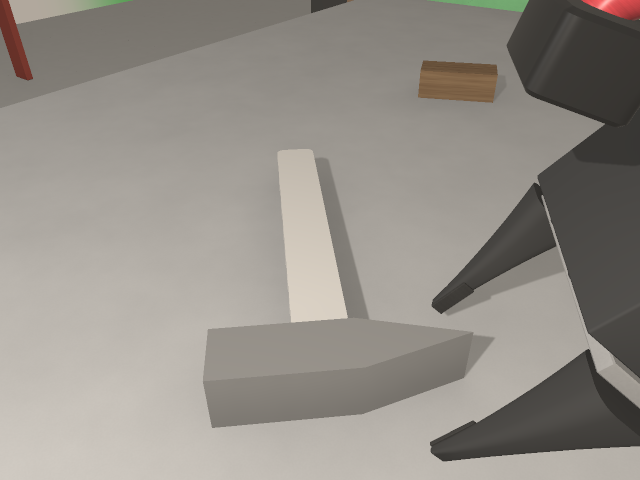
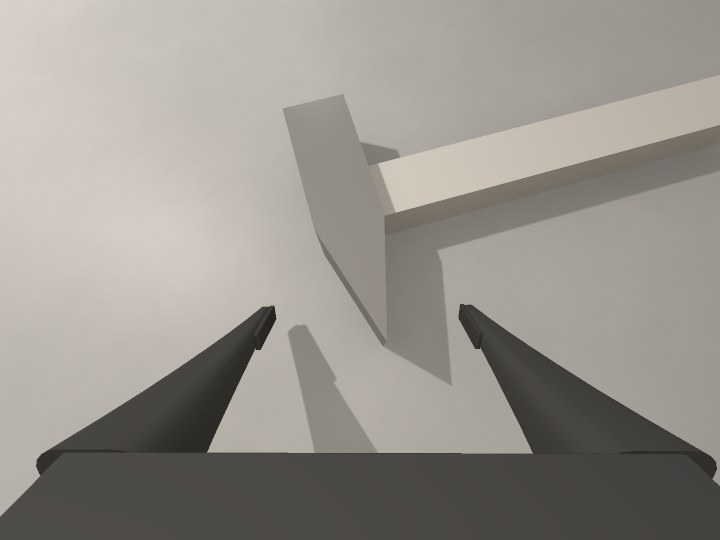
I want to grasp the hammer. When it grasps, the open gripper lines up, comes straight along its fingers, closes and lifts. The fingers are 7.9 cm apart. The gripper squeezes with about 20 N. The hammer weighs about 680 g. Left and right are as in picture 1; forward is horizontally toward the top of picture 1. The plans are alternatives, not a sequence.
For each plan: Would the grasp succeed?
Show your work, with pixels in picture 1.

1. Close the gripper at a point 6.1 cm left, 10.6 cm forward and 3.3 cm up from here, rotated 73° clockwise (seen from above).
Open fingertips: (233, 194) and (370, 185)
Their height above the table: 4.4 cm
Way in: clear.
Between the pads: nothing. They close 2.5 cm short of it.
Answer: No

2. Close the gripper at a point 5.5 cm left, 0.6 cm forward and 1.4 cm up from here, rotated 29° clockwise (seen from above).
Open fingertips: (247, 393) and (363, 293)
Their height above the table: 2.5 cm
Way in: clear.
The fingers overlap it by 0.9 cm from their tips.
They meet a corner or a slope.
That's too steep for friction to hold.
Answer: No
